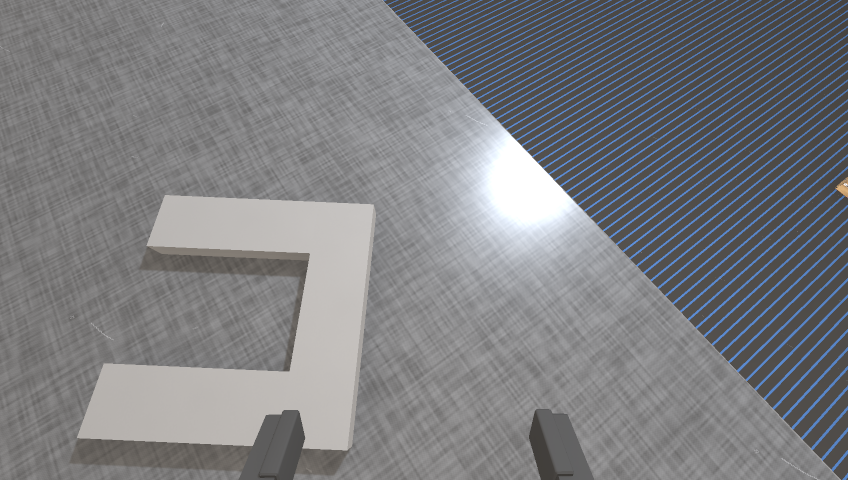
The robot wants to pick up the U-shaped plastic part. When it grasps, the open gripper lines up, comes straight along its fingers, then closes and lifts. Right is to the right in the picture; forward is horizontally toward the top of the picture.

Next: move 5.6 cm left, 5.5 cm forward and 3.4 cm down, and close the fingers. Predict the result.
It's held firmly, and lifts cleanly.
